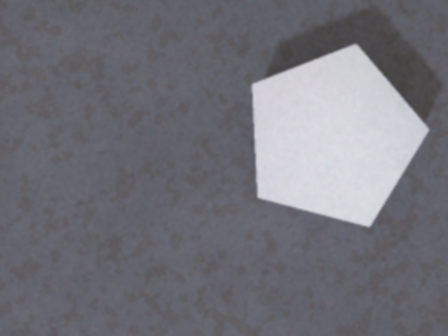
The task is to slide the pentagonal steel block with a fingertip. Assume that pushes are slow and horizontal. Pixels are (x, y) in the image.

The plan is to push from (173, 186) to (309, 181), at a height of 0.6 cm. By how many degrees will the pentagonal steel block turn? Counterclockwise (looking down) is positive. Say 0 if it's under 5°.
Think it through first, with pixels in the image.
In the image, it goes mostly right.
The center of mass is at (331, 138).
The push's line passes below the center of mass.
Pushing right, below the center of mass, turns it counterclockwise.
Answer: 26
